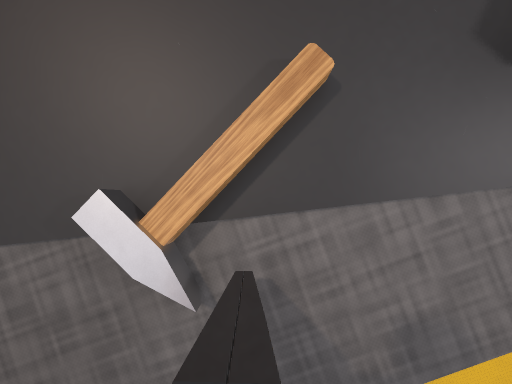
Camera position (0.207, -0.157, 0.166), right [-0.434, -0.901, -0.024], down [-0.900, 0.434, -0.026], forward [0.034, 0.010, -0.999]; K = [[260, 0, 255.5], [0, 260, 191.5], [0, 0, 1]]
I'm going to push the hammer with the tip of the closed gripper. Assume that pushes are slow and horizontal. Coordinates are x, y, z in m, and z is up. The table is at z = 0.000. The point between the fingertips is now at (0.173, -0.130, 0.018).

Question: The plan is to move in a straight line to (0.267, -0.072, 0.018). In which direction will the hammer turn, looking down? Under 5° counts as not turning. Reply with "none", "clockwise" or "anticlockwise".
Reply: none
